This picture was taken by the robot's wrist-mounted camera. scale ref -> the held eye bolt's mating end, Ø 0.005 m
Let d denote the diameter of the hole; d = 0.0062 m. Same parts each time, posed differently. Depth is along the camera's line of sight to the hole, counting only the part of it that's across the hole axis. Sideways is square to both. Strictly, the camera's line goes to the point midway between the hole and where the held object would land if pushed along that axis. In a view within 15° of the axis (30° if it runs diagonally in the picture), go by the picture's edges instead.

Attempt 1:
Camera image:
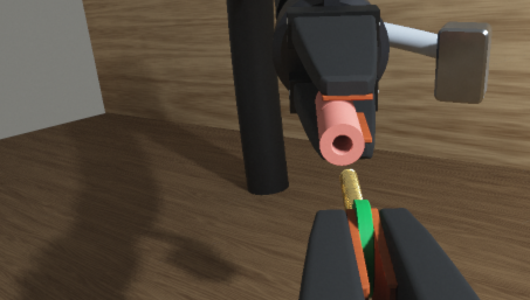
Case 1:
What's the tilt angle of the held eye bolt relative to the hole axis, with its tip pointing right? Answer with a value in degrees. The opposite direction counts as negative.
0.0
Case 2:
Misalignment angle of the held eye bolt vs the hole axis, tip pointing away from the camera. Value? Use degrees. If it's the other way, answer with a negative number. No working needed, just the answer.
0.0
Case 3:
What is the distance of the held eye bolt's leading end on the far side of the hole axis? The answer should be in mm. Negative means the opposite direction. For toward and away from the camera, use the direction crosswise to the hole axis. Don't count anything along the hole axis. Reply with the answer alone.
0
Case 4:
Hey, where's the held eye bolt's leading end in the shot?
[348, 176]
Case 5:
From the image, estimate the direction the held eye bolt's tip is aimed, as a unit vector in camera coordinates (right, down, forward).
[0.00, -0.39, 0.92]

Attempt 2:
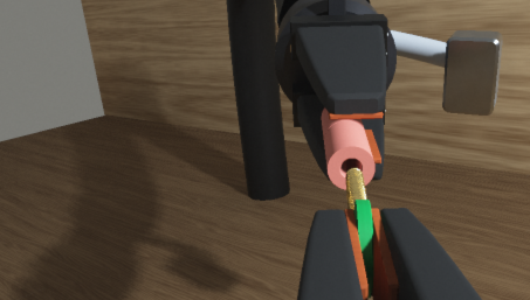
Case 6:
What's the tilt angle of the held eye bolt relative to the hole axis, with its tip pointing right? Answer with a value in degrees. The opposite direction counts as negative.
+2.2
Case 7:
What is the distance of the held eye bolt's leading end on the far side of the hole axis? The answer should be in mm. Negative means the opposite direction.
-2
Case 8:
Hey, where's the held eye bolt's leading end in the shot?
[354, 176]
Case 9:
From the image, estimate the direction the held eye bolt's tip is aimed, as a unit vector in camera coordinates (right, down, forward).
[0.04, -0.39, 0.92]

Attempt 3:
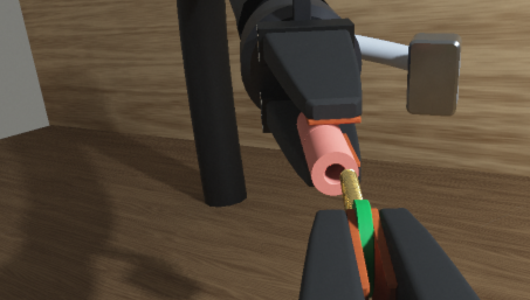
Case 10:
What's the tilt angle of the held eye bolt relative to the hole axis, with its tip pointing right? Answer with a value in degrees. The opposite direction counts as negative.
+4.9
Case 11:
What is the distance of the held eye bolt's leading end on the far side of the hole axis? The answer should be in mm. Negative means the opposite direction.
-3
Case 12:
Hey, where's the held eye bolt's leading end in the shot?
[348, 176]
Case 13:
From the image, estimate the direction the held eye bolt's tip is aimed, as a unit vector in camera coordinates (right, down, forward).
[0.00, -0.39, 0.92]

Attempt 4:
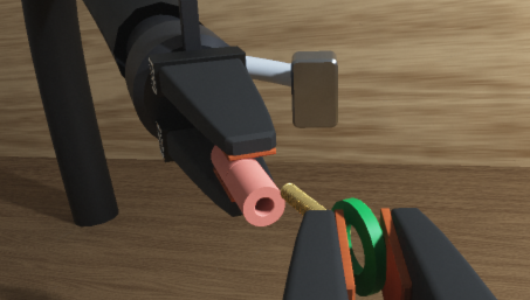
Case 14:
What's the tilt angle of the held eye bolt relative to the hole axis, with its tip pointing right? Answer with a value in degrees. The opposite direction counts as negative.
-4.1
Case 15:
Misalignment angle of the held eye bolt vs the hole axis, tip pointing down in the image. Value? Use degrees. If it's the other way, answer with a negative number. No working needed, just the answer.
+5.0
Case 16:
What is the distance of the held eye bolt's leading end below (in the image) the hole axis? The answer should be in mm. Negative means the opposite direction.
-17
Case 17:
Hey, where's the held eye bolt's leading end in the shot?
[288, 191]
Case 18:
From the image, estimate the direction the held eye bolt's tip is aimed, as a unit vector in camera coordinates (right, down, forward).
[-0.40, -0.27, 0.87]

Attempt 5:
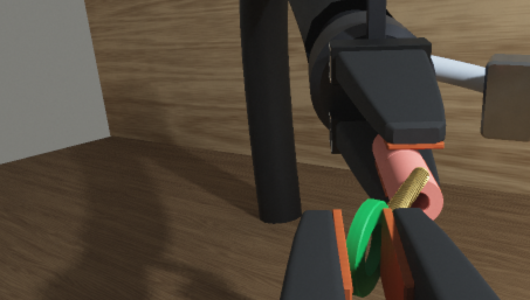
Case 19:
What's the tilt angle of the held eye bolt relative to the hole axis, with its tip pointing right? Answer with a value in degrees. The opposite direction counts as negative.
+27.0
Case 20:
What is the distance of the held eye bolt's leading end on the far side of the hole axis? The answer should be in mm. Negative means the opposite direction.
-8
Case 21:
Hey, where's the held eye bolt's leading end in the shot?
[420, 174]
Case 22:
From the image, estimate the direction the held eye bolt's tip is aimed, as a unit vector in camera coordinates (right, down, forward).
[0.46, -0.40, 0.79]

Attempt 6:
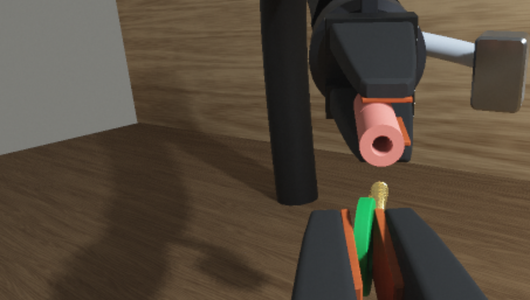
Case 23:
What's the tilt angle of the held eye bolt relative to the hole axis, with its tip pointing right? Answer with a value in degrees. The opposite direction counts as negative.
+8.1
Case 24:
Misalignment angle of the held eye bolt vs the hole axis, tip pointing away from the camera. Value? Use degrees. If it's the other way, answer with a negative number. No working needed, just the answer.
+6.8
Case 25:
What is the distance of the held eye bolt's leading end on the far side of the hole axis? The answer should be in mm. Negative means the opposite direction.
+3
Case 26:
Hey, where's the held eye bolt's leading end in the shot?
[379, 189]
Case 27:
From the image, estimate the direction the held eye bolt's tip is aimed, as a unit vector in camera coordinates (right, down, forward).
[0.21, -0.28, 0.94]

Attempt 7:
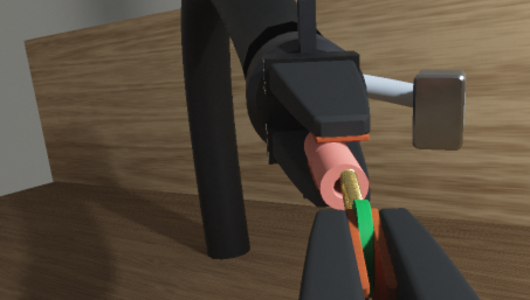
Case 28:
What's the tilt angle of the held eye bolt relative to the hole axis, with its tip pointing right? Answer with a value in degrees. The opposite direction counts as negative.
+7.2
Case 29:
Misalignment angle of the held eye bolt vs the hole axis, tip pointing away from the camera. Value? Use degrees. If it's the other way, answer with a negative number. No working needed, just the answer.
-3.1
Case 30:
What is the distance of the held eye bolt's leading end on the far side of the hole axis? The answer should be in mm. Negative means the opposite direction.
-5
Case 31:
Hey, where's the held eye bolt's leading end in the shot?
[348, 176]
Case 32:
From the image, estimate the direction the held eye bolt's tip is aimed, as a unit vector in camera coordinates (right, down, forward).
[0.00, -0.39, 0.92]

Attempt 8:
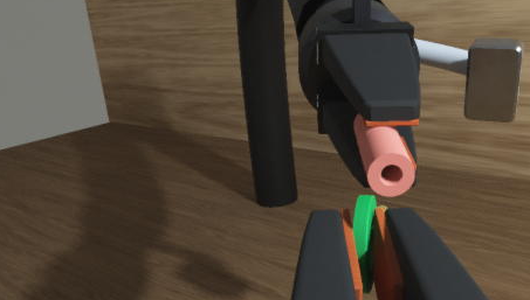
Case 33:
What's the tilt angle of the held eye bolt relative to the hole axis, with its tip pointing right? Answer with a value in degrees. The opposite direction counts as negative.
+7.1
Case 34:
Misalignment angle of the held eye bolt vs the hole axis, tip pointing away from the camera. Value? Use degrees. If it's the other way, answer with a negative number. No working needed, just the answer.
+20.3
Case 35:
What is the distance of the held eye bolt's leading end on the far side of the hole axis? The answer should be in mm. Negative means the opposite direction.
+4
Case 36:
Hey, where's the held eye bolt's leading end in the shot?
[381, 214]
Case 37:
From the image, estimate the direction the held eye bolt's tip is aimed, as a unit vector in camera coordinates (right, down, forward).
[0.23, -0.09, 0.97]
